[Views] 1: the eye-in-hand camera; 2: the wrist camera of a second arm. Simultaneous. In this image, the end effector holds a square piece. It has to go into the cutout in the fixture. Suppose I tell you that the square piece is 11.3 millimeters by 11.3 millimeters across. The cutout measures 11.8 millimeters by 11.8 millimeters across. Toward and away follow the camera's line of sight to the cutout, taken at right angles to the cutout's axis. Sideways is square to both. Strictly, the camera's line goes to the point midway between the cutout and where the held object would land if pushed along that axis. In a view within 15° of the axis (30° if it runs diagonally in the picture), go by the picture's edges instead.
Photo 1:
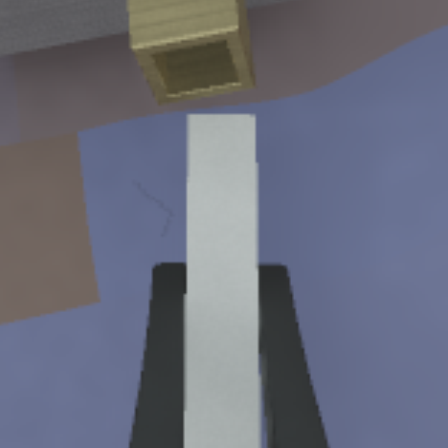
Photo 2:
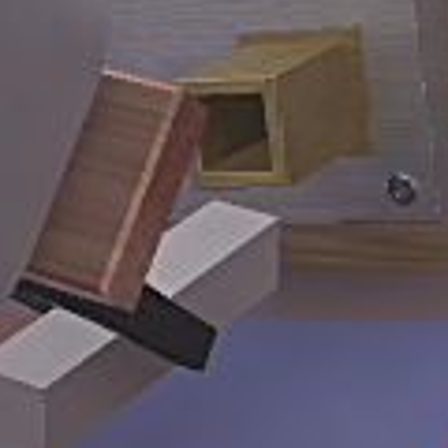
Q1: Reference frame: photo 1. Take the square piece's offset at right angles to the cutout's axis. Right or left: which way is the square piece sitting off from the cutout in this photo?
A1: right
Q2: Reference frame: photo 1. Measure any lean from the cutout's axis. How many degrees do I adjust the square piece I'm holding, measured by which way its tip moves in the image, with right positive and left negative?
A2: -6°
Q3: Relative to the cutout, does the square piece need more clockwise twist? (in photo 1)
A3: No.
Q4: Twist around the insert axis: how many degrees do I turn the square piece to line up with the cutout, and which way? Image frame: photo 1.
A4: 13°, counterclockwise
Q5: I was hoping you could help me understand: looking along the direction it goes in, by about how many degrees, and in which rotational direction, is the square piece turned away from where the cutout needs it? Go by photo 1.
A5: 13° clockwise
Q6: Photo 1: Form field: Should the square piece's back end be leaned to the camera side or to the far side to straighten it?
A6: The back end should be leaned 7° to the camera side.
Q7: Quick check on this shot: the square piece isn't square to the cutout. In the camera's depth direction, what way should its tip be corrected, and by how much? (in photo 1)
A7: Away from the camera, 7°
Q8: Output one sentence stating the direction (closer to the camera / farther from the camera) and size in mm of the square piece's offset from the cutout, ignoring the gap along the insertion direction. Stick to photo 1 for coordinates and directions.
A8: The square piece is 16.2 mm farther from the camera.
